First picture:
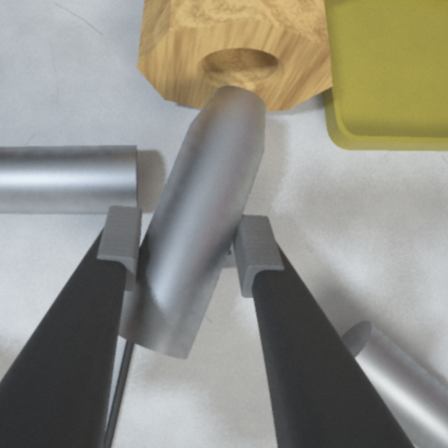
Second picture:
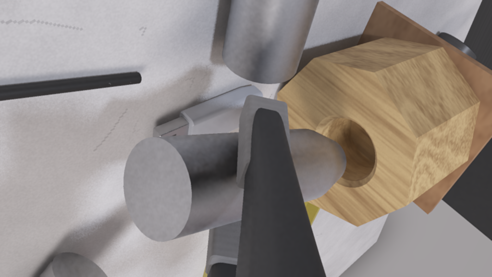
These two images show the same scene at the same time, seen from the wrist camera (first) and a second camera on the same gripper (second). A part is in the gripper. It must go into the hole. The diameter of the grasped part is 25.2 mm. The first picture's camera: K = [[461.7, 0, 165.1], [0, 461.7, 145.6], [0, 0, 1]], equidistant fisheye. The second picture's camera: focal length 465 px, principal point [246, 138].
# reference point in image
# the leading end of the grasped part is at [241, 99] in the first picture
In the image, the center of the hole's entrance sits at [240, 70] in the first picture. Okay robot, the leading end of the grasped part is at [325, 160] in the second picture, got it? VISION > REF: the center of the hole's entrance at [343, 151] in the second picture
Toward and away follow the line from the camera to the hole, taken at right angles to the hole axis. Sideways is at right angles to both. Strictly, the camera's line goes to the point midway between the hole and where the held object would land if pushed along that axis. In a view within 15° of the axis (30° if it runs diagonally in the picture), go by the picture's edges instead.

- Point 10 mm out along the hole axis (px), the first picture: [240, 97]
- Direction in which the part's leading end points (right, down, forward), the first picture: [0.37, -0.88, 0.29]
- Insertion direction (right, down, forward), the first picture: [0.07, -0.95, 0.32]
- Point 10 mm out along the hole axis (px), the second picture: [327, 159]
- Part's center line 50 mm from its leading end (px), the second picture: [240, 175]
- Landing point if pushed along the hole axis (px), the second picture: [342, 152]
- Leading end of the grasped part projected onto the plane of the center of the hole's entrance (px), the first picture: [241, 71]

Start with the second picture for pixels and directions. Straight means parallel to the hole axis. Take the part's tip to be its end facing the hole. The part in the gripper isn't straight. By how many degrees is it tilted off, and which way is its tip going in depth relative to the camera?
15°, tip away from the camera

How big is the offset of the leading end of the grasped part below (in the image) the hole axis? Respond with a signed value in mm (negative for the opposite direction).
0.0

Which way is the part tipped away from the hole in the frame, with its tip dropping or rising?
dropping

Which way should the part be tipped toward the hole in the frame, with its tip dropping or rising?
rising
